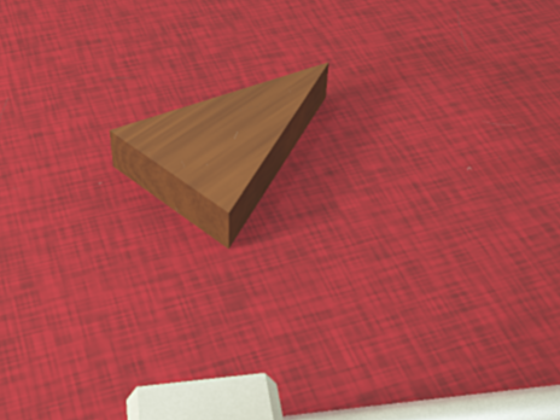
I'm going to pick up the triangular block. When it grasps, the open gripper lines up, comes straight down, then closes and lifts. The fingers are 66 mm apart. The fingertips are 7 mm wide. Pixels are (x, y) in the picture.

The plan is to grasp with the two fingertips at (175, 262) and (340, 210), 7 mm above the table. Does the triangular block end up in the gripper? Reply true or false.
false
